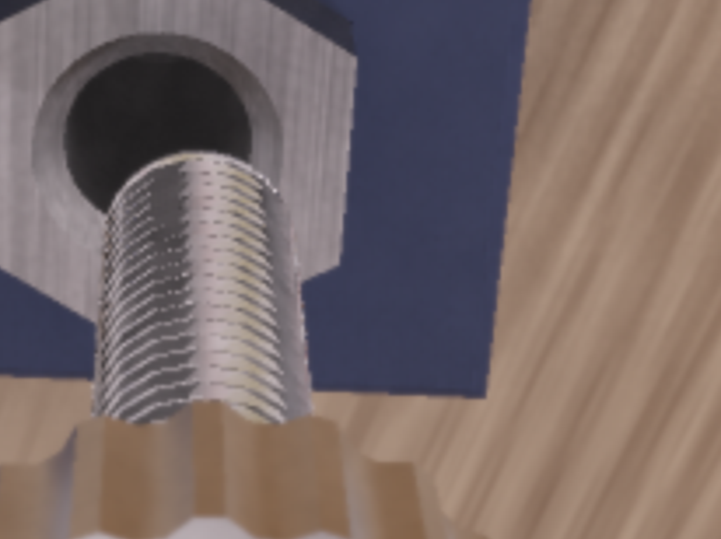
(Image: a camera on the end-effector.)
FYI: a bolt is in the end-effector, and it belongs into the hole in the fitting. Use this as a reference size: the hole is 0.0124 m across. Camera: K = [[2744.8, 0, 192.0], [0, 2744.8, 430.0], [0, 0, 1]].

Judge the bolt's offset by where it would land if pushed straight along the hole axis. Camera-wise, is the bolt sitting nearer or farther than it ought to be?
farther
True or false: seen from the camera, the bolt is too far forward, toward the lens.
False
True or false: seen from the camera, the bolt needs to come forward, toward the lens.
True
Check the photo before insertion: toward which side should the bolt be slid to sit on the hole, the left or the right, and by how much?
The left, 2.5 mm
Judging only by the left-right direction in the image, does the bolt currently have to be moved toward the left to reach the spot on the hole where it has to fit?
Yes
